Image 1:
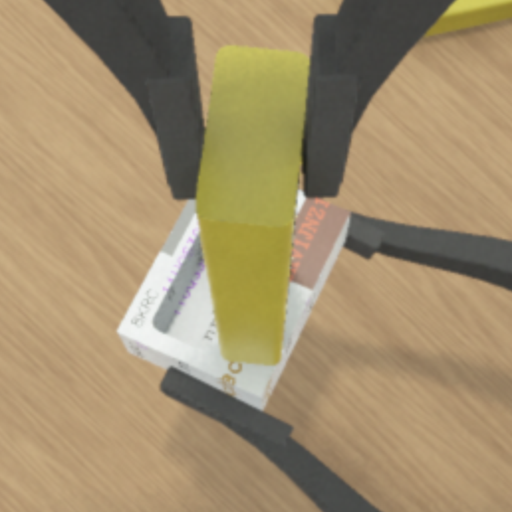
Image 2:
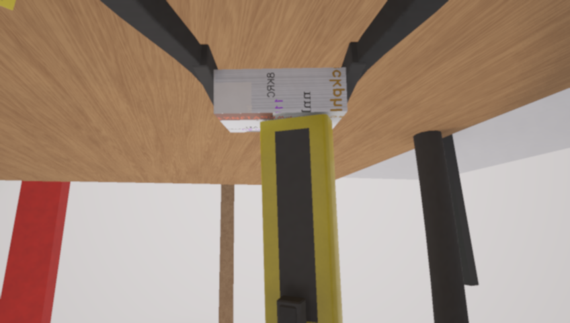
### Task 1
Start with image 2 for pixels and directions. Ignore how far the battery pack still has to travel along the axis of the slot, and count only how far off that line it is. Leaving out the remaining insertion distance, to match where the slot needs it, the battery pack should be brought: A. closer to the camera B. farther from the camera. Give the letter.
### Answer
B
